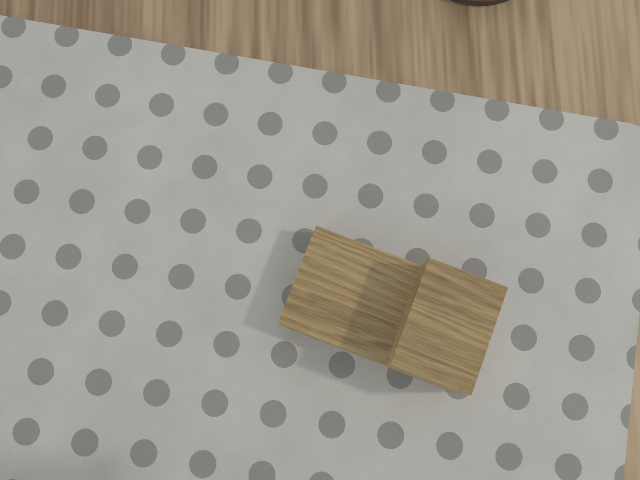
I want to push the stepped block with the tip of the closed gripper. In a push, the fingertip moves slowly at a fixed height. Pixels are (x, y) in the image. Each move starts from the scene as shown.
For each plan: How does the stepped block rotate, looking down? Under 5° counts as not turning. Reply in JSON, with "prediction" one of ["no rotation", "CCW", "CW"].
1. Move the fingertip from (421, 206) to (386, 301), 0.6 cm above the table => {"prediction": "CCW"}
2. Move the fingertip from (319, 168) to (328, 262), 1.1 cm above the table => {"prediction": "CCW"}
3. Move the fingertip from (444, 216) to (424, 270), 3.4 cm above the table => {"prediction": "no rotation"}
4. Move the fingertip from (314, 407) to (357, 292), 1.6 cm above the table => {"prediction": "CW"}
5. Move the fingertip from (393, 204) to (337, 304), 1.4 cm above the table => {"prediction": "CCW"}
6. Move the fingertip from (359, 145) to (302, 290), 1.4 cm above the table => {"prediction": "CCW"}
